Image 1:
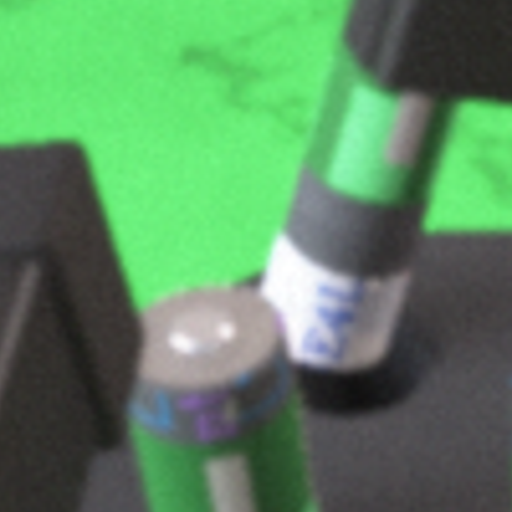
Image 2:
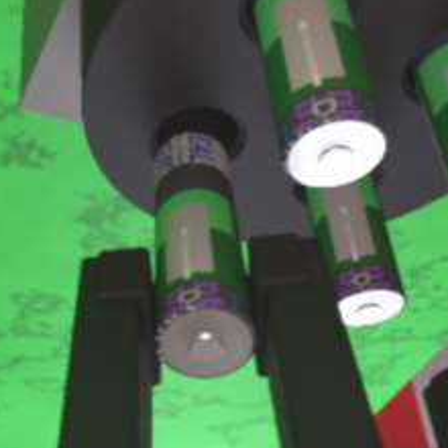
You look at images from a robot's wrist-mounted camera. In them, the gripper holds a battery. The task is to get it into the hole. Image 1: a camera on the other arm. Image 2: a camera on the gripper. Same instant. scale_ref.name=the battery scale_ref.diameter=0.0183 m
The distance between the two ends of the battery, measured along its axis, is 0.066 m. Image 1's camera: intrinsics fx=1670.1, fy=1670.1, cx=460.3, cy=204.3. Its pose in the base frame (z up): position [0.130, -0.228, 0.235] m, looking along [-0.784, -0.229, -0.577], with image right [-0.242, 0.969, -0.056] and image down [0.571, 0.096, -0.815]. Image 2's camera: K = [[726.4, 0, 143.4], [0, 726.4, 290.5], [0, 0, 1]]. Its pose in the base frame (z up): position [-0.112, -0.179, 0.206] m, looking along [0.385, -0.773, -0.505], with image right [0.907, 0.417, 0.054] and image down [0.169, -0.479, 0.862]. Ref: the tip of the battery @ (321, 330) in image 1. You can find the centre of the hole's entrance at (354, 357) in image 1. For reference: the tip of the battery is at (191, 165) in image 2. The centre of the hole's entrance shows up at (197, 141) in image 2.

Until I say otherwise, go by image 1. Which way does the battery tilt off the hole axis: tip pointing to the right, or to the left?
Left
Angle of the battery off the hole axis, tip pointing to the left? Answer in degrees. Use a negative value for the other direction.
21
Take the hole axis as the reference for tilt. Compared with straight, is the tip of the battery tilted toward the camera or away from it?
The tip is tilted 5° toward the camera.
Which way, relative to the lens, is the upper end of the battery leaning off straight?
Away from the lens
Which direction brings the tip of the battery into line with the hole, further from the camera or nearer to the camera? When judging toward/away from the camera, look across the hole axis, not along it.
Nearer
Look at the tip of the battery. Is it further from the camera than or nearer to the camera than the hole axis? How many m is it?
0.0016 m further
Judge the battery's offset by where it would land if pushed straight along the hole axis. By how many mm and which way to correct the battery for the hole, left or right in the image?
4.1 mm right
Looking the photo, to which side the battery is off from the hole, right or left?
Left
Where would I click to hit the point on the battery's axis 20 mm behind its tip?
(358, 209)
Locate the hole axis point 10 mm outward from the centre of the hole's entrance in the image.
(347, 301)
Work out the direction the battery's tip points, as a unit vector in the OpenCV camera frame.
[-0.29, 0.85, 0.45]
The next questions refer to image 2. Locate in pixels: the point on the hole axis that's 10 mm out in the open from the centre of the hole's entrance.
(201, 173)
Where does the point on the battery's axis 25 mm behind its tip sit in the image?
(195, 221)
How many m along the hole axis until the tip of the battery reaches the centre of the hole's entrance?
0.0042 m
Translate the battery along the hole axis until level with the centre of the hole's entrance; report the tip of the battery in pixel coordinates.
(189, 153)
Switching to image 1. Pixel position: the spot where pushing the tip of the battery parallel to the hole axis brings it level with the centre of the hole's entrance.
(324, 353)
